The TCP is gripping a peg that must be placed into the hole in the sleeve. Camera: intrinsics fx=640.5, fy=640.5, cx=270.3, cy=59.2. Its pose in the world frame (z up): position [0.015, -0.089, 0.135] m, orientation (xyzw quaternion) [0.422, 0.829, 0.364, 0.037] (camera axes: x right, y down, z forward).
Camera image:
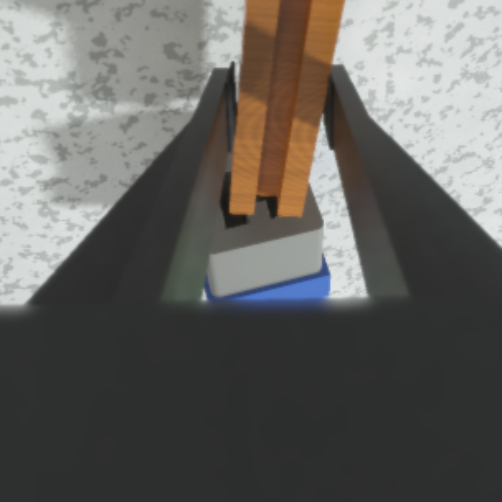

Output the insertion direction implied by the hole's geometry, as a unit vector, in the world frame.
[0.73, 0.68, 0.00]

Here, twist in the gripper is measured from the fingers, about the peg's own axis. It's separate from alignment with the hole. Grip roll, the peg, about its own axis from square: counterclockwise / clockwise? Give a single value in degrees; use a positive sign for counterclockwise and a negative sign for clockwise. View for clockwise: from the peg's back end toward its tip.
0.0
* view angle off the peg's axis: 39.0 degrees

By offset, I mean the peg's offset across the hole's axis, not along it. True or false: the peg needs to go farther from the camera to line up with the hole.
True

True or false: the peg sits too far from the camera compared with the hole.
False

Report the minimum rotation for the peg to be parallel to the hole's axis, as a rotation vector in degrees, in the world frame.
[0, 0, 7]

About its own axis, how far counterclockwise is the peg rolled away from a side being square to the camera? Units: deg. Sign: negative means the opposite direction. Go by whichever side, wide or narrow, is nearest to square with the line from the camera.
6.2
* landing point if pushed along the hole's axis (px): (266, 203)
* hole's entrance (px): (252, 192)
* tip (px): (265, 186)

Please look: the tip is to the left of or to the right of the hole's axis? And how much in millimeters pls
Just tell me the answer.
right, 3.7 mm

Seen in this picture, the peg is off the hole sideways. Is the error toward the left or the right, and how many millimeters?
Toward the right, 3.7 mm
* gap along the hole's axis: 7.5 mm
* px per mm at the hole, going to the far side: 2.9

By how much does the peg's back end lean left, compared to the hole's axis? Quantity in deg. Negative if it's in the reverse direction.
-6.8

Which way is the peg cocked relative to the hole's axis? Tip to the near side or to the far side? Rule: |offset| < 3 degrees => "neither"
neither

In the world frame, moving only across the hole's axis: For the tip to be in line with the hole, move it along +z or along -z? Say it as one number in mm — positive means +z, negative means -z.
-4.5

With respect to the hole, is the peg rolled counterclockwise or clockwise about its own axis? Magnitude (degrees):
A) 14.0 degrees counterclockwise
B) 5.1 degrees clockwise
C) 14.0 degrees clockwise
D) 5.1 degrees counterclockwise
C
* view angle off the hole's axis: 37.1 degrees
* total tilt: 6.8 degrees
